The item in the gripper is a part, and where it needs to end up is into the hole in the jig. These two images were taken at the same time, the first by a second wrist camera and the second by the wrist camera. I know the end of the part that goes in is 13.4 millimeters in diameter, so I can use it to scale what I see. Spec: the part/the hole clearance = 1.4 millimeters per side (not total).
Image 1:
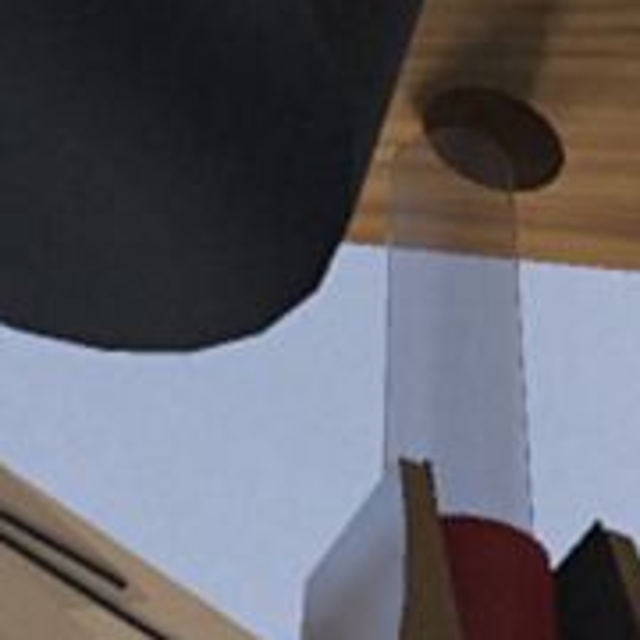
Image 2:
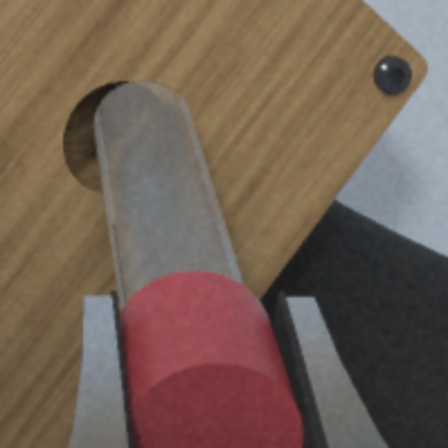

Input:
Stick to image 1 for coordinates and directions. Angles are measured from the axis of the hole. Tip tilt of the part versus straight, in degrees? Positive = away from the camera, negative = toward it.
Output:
+5°
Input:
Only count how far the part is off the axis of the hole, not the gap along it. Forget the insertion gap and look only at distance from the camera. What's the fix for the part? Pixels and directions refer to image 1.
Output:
Move it toward the camera.
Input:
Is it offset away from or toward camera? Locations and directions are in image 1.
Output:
Away
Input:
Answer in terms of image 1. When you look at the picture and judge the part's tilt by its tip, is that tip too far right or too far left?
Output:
The tip is too far left.
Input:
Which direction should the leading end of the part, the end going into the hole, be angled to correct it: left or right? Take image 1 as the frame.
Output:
right
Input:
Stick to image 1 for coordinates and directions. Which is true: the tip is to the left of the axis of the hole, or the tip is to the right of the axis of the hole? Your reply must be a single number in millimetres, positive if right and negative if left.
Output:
-3
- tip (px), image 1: x=451, y=164
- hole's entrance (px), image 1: x=492, y=140
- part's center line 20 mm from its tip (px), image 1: x=453, y=316
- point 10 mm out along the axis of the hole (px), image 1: x=463, y=206
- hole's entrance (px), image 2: x=117, y=137
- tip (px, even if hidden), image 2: x=142, y=121
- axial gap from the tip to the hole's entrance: 3 mm
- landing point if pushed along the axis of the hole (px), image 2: x=132, y=113
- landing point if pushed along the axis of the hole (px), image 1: x=461, y=142
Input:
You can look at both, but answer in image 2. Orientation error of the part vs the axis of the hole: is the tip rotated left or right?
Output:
right
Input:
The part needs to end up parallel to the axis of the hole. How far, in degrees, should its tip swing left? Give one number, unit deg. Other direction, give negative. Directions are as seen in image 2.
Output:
17
